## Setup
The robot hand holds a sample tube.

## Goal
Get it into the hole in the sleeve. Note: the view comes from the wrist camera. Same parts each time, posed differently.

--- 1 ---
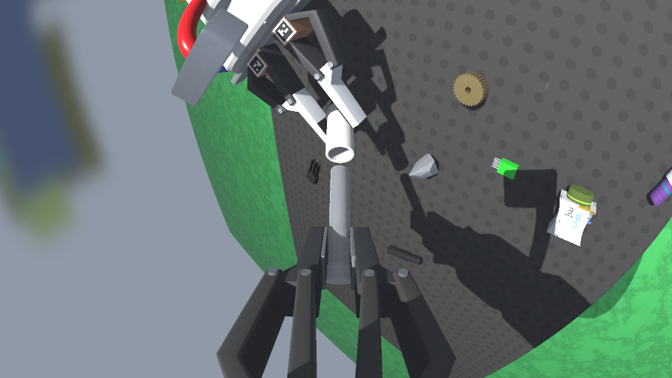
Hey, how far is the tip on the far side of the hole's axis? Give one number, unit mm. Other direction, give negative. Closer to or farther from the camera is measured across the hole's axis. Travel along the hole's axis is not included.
5.3
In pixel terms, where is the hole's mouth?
[340, 154]
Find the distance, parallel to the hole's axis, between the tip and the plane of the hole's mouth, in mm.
9.7 mm

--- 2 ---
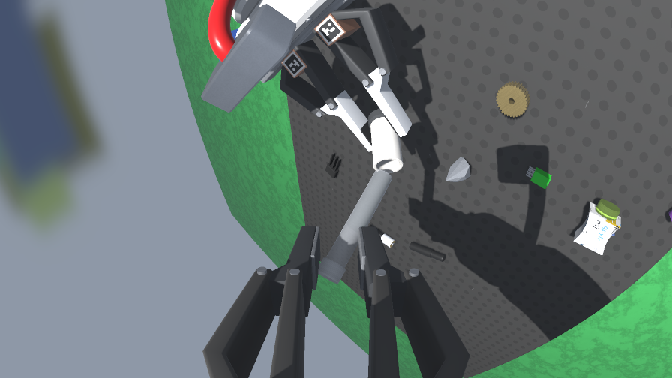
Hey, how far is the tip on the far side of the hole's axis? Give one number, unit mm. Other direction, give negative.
3.1
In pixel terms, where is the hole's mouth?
[388, 166]
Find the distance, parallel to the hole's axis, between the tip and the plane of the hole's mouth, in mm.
4.7 mm

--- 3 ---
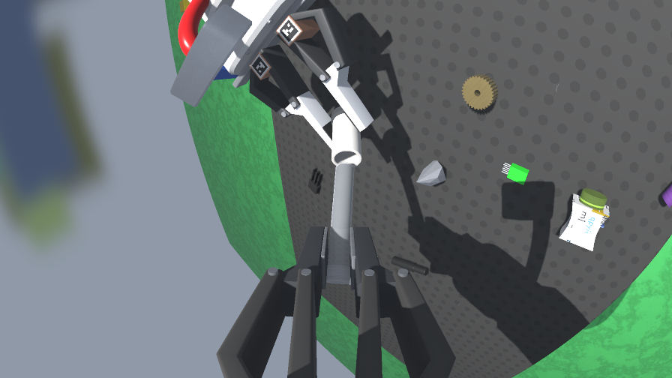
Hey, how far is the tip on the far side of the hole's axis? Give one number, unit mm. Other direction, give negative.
5.8
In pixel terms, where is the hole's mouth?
[346, 159]
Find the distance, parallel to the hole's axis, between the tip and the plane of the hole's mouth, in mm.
1.3 mm
